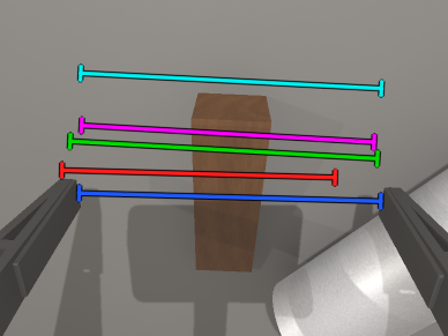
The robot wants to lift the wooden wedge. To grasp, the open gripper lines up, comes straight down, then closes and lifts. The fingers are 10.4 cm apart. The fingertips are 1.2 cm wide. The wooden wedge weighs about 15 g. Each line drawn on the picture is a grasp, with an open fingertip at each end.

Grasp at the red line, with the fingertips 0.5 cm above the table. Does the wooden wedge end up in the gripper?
Yes.
